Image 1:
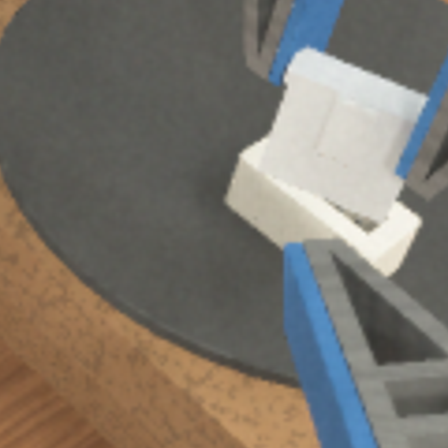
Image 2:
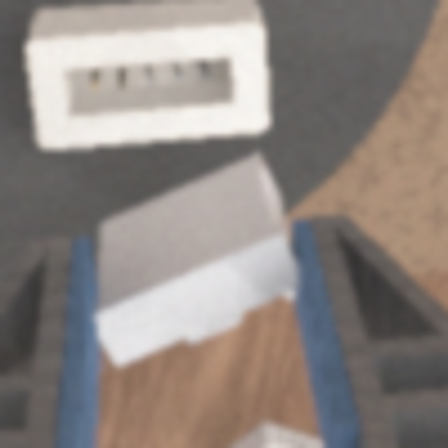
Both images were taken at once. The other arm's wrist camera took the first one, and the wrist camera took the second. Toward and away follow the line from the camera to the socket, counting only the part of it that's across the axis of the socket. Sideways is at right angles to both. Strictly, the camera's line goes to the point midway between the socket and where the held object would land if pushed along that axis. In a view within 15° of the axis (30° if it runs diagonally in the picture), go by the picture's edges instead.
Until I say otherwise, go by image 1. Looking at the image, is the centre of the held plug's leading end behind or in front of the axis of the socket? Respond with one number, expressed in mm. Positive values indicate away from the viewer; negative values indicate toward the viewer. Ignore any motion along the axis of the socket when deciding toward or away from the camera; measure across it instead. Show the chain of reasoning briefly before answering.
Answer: Image 1: leading end at (325, 186), socket at (330, 187)
Image 2: leading end at (190, 208), socket at (150, 87)
Let g be the gap along the axis, d the offset away from image 1's camera, and s the offset to the right in image 1
s ≈ -0.8 mm
In image 1 it looks -0.1 mm out along the axis: 0.75 g + 0.66 d = -0.1
In image 2 it looks 12.8 mm out along the axis: 0.39 g - 0.83 d - 0.39 s = 12.8
Solving: g = 9.3 mm, d = -10.7 mm
=> -10.7
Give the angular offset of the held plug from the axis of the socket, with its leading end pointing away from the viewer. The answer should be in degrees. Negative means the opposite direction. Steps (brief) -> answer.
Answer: Leading end at (325, 186)
10 mm back along its center line: (347, 132)
If it were straight, that would be at (347, 132)
The difference has a component of 0.0 px toward the viewer
At about 4.87 px/mm, that's 0.0 / 4.87 = 0.0 mm
Its tail end leans asin(0.0 / 10) = 0° that way
=> 0
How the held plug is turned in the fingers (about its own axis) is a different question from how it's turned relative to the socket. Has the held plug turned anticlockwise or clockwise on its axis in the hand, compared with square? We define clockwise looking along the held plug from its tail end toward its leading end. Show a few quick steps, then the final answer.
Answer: Across its leading end, its midline runs from (262, 159) to (387, 213)
Square in the fingers, that would run from (274, 147) to (377, 226)
So it's rolled about 21° anticlockwise
=> anticlockwise
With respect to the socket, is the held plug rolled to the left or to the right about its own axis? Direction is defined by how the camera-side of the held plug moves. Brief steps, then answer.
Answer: Across its leading end, its midline runs from (262, 159) to (387, 213)
Matched to the socket, that would run from (274, 147) to (377, 226)
So it's rolled about 21° to the right
=> right
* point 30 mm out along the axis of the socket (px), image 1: (398, 27)
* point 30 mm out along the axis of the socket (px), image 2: (153, 223)
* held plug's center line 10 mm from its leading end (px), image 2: (194, 257)
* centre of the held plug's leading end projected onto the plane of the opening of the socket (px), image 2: (187, 168)
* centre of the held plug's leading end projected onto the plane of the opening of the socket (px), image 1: (305, 232)
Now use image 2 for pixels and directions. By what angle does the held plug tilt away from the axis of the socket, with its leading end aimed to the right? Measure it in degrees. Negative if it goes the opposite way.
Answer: 0
